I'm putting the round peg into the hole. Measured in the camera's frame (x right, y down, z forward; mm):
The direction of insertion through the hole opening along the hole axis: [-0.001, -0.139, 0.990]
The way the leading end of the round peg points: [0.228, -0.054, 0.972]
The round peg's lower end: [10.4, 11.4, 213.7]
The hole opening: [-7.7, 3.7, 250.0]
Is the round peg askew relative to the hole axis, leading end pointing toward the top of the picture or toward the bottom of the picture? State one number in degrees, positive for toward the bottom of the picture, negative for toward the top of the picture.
5

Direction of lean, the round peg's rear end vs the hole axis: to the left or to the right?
Left

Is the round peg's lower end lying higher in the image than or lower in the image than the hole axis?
Lower

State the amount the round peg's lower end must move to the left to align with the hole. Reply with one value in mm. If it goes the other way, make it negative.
18.0
